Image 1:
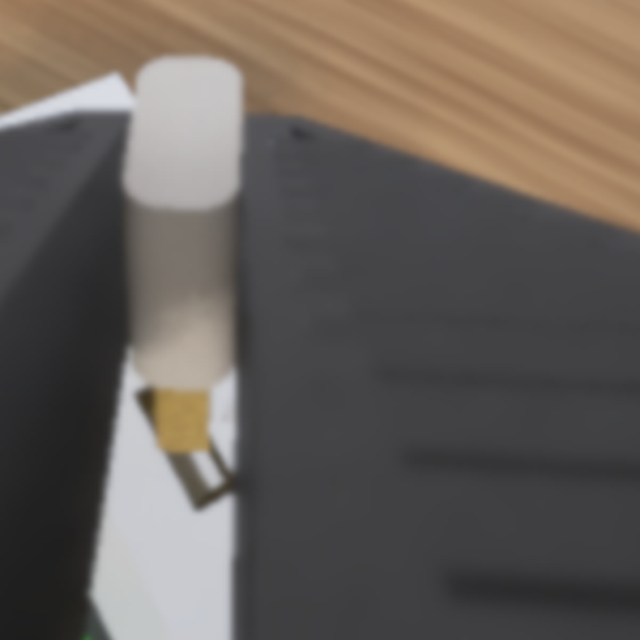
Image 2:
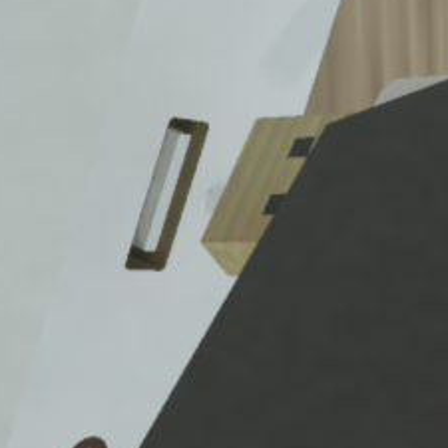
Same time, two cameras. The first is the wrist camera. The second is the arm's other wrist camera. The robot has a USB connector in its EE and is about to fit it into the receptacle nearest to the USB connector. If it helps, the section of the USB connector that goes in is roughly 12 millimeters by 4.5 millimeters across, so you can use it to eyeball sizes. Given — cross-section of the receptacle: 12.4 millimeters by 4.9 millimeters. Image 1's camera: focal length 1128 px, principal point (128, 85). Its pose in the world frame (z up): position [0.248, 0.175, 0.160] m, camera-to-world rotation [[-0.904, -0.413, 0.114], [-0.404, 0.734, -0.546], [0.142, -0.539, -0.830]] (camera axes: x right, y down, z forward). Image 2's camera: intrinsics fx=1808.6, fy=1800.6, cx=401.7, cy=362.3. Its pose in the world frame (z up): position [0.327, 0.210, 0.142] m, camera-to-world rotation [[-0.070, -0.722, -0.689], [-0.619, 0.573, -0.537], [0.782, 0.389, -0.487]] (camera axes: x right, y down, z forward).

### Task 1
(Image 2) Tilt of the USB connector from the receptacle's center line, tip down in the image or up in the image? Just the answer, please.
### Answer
down

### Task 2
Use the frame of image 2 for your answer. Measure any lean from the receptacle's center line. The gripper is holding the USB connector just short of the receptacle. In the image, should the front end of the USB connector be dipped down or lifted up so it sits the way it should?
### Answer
up

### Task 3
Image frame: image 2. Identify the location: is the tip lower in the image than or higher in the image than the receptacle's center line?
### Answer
higher

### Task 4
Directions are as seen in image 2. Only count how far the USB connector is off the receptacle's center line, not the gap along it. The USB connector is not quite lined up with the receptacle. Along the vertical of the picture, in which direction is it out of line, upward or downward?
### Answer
Upward

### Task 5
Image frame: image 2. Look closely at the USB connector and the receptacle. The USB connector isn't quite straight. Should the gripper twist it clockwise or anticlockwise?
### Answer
anticlockwise

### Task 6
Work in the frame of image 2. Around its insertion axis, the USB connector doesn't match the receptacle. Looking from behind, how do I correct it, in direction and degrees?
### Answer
Counter-clockwise by 35°
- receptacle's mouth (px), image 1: (185, 440)
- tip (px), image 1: (186, 395)
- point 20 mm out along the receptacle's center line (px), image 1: (231, 370)
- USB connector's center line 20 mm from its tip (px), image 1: (185, 239)
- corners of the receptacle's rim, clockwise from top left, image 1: (131, 393), (175, 371), (240, 489), (195, 514)
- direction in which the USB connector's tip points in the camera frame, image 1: [0.03, 0.79, 0.62]
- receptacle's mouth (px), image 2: (167, 195)
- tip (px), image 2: (241, 196)
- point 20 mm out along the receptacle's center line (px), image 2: (368, 291)
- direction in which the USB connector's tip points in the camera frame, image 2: [-0.85, -0.03, 0.53]
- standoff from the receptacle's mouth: 6.7 mm
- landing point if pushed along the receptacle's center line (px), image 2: (176, 166)
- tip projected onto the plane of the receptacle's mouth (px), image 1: (173, 417)

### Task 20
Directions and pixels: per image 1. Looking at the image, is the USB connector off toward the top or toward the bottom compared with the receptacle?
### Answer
It's off toward the top of the image.

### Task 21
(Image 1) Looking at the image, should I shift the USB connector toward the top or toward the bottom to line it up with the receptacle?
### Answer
Shift it toward the bottom of the image.
